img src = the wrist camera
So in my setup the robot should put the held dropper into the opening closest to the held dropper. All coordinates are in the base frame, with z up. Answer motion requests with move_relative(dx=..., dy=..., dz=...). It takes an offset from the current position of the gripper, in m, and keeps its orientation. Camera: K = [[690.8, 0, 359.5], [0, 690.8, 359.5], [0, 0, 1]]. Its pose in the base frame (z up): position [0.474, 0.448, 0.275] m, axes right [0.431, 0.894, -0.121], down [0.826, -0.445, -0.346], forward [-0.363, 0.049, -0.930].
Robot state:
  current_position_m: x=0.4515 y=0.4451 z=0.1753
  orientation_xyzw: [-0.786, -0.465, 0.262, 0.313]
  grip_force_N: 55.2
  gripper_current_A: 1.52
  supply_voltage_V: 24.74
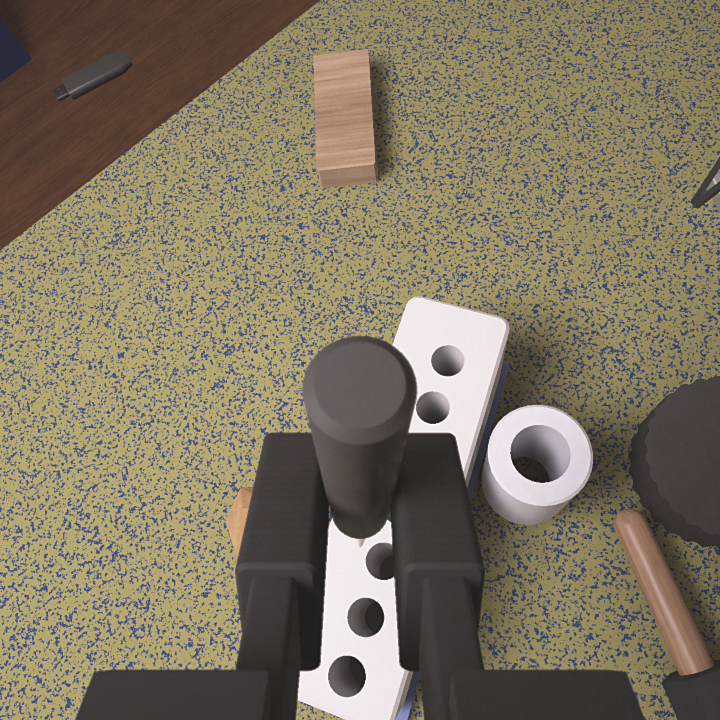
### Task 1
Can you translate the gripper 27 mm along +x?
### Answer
move_relative(dx=0.0270, dy=0.0000, dz=0.0000)
